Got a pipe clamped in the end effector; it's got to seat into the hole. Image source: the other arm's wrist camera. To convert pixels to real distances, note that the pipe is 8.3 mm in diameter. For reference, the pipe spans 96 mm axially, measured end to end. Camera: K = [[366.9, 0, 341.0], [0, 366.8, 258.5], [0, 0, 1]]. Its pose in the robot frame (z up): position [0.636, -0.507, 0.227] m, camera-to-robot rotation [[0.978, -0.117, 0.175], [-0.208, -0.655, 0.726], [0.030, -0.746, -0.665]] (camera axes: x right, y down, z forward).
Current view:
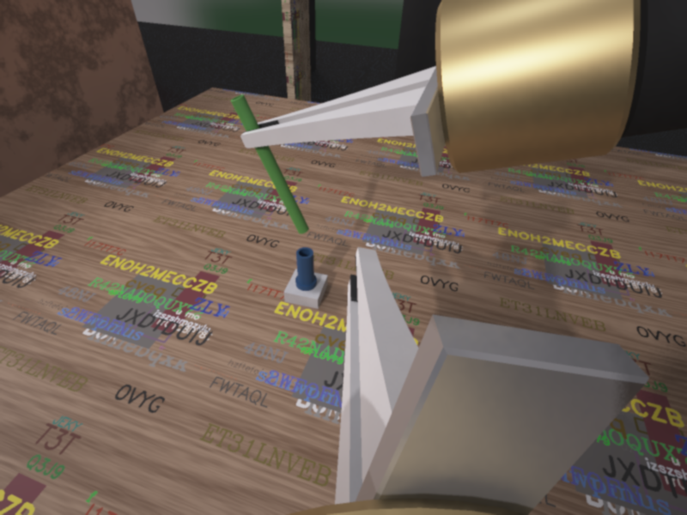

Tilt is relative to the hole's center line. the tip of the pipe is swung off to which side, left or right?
right
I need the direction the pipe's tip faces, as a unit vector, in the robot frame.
[0.34, -0.13, -0.93]
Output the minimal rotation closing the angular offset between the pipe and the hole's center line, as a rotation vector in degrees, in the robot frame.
[7, 20, 0]
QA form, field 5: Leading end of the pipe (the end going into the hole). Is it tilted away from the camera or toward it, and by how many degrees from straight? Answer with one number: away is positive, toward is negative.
-6°
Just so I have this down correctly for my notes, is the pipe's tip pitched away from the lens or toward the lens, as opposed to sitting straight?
Toward
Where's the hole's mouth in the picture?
x=304, y=252
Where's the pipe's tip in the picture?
x=303, y=230
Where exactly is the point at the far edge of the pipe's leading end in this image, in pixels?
x=303, y=227
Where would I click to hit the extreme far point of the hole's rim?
x=304, y=248
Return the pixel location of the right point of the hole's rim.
x=311, y=252
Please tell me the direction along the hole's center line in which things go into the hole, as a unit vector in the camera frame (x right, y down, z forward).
[-0.03, 0.75, 0.67]
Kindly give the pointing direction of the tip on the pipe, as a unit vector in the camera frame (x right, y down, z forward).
[0.33, 0.74, 0.59]
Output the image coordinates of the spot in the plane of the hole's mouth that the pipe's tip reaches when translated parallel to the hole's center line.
x=304, y=252
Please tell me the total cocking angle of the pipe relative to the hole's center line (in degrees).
21°
